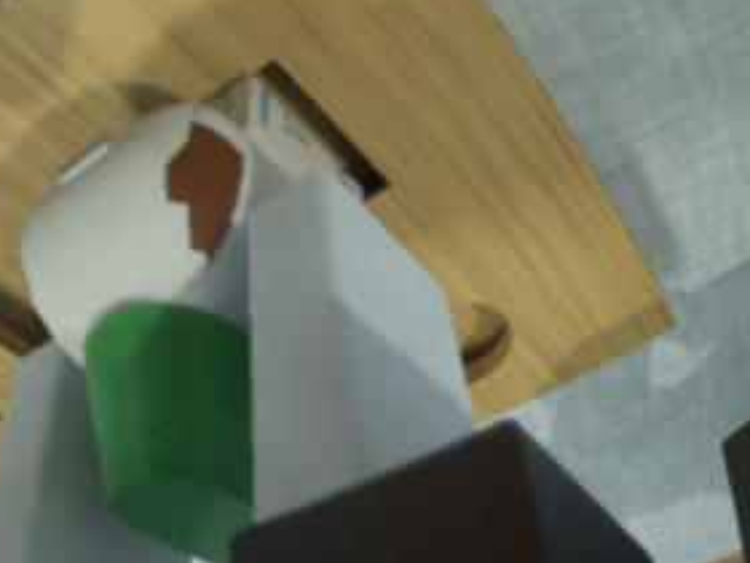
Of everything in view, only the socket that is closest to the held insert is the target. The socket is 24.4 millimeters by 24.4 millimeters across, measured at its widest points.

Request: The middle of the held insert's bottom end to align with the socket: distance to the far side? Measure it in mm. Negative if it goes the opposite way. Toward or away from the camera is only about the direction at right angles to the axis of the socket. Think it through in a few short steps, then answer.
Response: Tip at (241, 172), socket at (259, 176)
Gap along the axis ≈ 0.7 mm
Pushed straight in, it lands at (241, 169)
Its miss has a component of 7.1 px to the near side
Scale that way ≈ 5.84 px/mm
Offset = 7.1 / 5.84 = 1.2 mm
Final answer: 1.2
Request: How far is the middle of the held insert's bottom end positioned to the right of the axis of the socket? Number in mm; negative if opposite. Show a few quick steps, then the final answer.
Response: Tip at (241, 172), socket at (259, 176)
Gap along the axis ≈ 0.7 mm
Pushed straight in, it lands at (241, 169)
Its miss has a component of 18.8 px left
Scale that way ≈ 7.45 px/mm
Offset = 18.8 / 7.45 = 2.5 mm
Final answer: -2.5
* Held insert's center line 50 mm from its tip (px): (216, 522)
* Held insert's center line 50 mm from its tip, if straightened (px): (237, 519)
